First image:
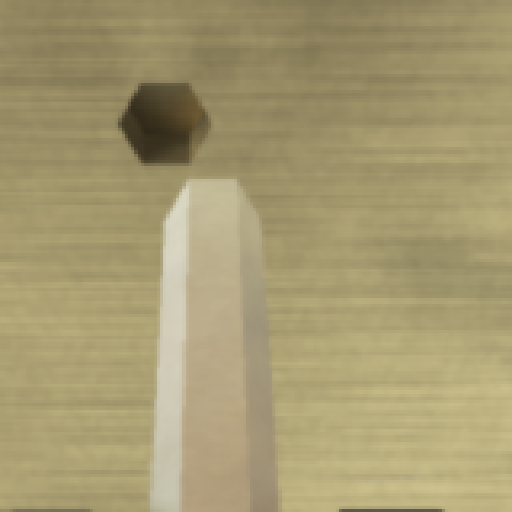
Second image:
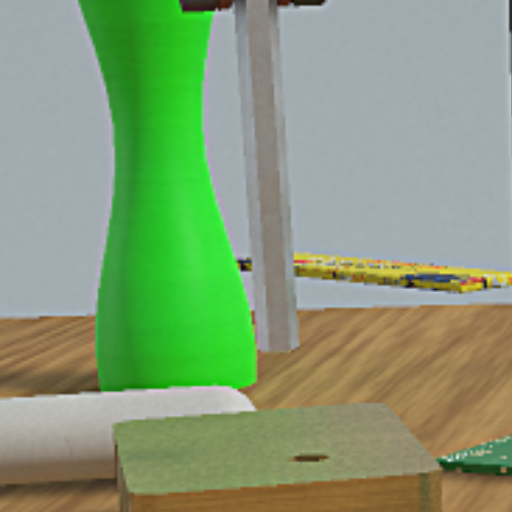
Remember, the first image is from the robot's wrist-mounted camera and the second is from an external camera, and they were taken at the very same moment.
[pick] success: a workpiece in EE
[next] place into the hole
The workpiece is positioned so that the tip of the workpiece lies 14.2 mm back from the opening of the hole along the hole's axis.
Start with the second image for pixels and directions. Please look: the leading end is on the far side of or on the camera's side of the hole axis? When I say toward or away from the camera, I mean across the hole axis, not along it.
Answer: far side
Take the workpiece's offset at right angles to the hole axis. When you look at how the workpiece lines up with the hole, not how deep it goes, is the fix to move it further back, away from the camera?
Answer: No
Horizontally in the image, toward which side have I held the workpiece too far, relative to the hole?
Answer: The left.
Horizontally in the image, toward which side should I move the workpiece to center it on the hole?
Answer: The right.
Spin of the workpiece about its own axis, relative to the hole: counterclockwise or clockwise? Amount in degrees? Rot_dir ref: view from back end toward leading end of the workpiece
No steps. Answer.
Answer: 0.0°
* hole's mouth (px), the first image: (165, 124)
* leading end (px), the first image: (213, 218)
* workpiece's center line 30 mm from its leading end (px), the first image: (214, 426)
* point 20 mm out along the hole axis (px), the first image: (159, 225)
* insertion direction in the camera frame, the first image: [-0.02, -0.51, 0.86]
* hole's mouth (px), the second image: (308, 458)
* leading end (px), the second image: (278, 350)
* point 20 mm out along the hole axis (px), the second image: (299, 306)
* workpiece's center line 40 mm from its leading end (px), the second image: (257, 32)
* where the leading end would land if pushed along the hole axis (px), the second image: (285, 457)
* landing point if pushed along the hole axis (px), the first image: (212, 147)
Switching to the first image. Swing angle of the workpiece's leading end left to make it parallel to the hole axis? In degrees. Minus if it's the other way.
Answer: 0.0
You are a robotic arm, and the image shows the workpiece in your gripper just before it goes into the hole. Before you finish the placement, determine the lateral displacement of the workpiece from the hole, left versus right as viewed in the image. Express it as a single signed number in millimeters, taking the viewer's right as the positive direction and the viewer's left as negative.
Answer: +3.1 mm
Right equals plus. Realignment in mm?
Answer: -3.1 mm
